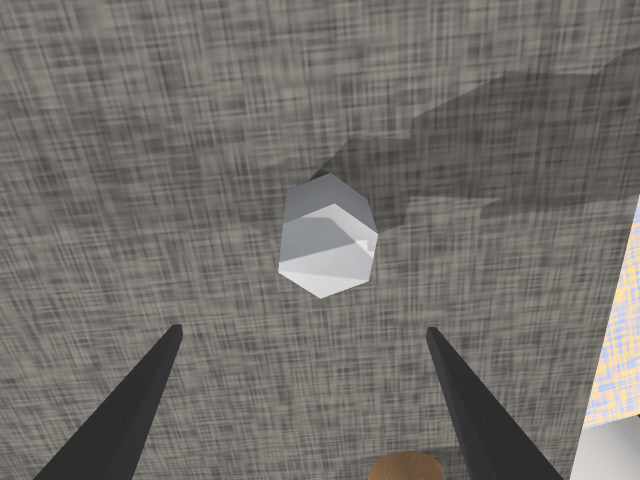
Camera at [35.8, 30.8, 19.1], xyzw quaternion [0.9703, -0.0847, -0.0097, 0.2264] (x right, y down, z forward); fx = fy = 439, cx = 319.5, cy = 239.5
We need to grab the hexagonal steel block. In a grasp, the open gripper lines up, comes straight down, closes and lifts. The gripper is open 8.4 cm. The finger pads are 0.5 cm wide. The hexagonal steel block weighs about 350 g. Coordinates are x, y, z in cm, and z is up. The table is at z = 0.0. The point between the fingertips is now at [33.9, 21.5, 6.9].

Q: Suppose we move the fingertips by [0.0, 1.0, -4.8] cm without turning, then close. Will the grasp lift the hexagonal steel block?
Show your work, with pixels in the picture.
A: Open fingertips: [203, 242] and [398, 245]
Their height above the table: 2.1 cm
Way in: clear.
The fingers overlap it by 1.7 cm from their tips.
Width at the pads: 3.7 cm
Once gripped, the pads press on it about 5° from head-on.
Weight: about 350 g
Center of mass: [325, 233], 0.4 cm horizontally from the middle of where it's gripped
The pads can hold that.
Answer: Yes
